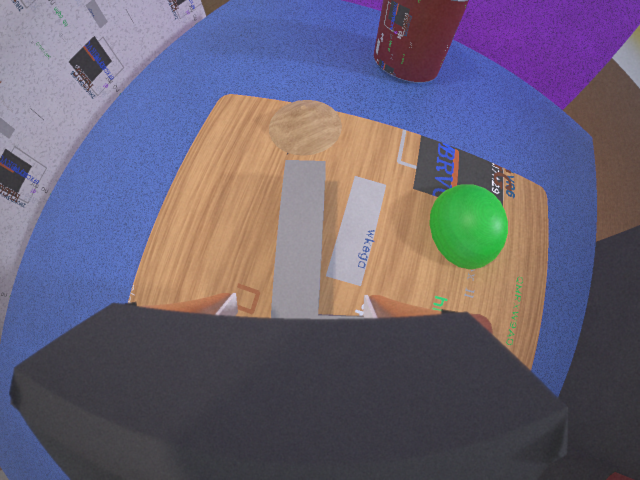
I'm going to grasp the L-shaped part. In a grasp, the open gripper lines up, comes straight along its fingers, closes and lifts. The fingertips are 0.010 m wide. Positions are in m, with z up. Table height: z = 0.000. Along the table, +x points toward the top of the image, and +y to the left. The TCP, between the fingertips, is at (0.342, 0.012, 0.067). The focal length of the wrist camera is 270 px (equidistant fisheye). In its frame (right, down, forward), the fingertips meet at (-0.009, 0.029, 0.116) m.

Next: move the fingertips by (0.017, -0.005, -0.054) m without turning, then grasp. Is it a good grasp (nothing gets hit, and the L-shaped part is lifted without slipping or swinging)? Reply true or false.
true

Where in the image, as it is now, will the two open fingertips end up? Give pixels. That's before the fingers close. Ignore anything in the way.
(270, 279) and (358, 279)
